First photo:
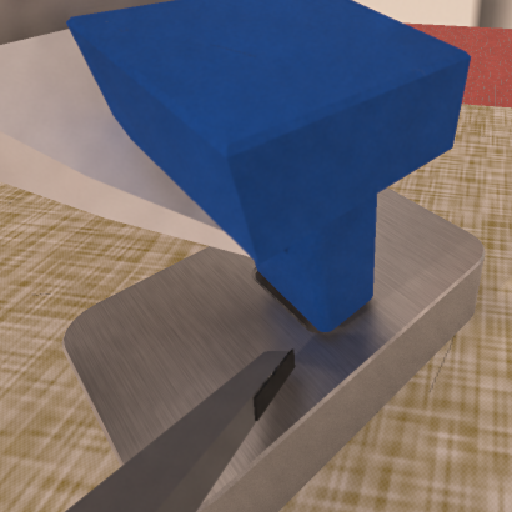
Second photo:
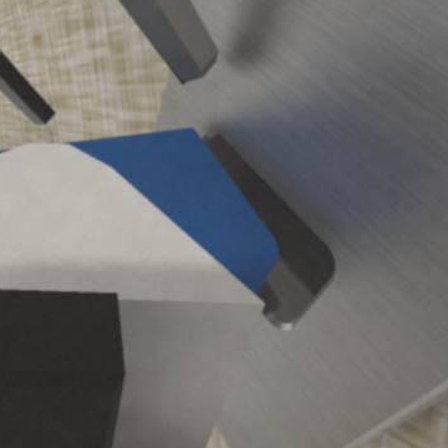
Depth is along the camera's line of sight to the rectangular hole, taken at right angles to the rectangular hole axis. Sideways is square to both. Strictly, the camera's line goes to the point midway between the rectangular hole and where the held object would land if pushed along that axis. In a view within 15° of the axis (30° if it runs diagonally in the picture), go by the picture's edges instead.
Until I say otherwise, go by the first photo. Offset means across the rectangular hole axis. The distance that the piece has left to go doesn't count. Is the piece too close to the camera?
Yes.
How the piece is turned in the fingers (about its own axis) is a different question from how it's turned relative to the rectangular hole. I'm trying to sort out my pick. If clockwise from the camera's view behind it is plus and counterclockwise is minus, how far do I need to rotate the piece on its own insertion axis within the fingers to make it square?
-11°
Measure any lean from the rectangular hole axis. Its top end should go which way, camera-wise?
Away from the camera.
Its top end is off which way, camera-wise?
Toward the camera.
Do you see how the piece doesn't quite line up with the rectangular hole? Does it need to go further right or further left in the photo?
It needs to go further left.
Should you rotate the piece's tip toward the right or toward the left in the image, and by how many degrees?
Toward the right, 3°
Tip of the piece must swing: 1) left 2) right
2
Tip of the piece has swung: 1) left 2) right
1
